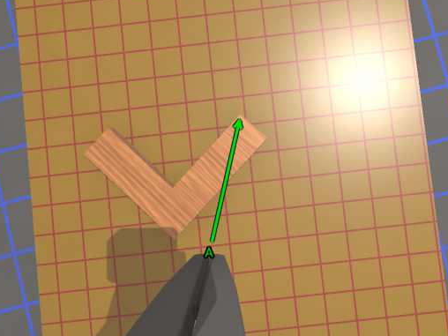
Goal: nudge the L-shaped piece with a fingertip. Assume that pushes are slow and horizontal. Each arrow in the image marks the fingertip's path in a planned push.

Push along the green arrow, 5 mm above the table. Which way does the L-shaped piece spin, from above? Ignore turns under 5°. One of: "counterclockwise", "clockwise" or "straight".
counterclockwise
